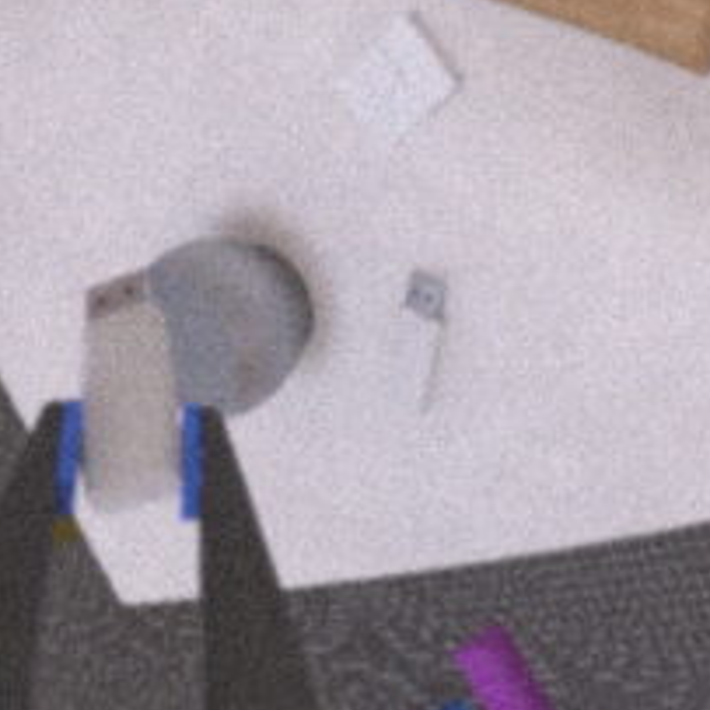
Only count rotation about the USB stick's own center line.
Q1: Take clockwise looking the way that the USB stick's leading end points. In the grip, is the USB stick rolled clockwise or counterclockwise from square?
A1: counterclockwise
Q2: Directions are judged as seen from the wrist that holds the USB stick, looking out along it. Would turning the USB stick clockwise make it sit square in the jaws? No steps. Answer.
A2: yes
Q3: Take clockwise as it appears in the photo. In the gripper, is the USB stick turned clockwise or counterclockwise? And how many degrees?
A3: counterclockwise, 25°
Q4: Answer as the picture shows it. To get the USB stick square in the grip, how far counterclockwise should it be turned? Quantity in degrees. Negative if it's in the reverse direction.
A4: -25
